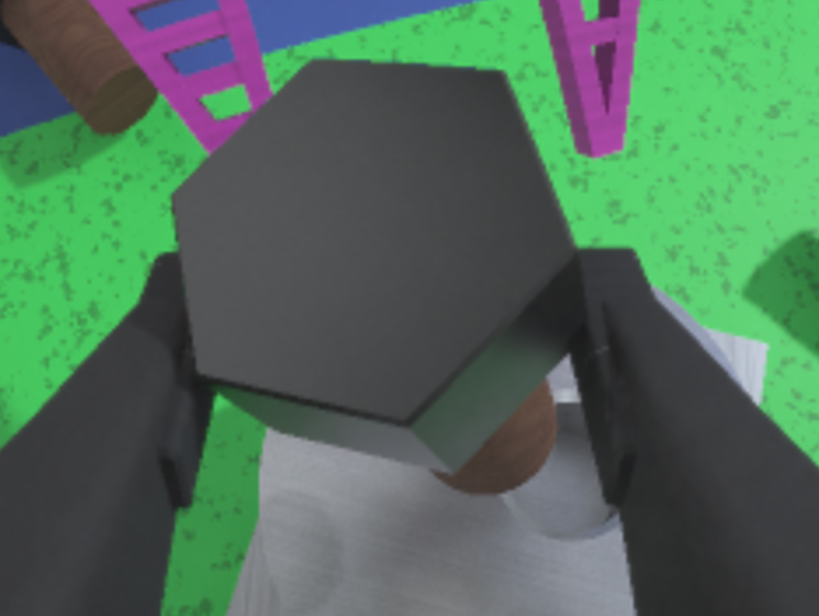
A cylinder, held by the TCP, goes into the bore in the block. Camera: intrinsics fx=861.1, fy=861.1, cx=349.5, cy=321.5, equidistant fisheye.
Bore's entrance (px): (572, 463)
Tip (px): (486, 425)
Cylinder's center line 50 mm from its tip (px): (414, 312)
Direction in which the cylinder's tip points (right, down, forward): [0.30, 0.36, 0.88]
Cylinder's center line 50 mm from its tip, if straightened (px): (505, 304)
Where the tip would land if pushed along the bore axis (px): (479, 462)

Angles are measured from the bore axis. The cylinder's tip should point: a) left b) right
a

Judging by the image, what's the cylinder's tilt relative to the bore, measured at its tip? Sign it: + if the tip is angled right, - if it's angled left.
11.3°

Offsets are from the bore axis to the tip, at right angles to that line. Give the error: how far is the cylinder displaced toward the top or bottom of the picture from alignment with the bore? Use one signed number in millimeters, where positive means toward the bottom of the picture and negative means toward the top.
-1.1 mm

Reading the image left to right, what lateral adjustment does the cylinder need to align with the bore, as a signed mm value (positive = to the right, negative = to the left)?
+18.0 mm

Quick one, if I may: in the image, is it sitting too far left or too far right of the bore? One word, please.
left
